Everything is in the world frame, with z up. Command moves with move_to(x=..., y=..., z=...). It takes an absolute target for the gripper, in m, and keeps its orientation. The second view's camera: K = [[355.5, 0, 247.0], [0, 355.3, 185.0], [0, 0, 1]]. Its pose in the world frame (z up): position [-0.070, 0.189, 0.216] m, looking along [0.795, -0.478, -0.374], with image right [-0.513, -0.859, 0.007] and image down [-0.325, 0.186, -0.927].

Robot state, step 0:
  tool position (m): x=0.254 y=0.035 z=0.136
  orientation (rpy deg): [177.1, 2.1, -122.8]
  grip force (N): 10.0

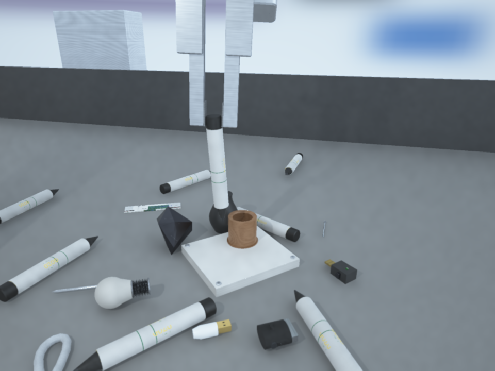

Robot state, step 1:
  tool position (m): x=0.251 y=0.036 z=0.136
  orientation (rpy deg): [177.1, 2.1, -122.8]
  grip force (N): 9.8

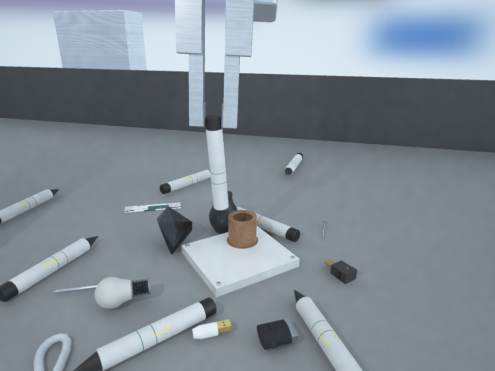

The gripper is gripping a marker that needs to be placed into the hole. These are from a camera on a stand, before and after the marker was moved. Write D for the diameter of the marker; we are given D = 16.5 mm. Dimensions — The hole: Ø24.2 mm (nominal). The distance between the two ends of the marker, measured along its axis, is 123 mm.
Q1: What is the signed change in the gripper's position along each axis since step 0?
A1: x=-0.003 y=0.001 z=0.000
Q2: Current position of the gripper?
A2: x=0.251 y=0.036 z=0.136
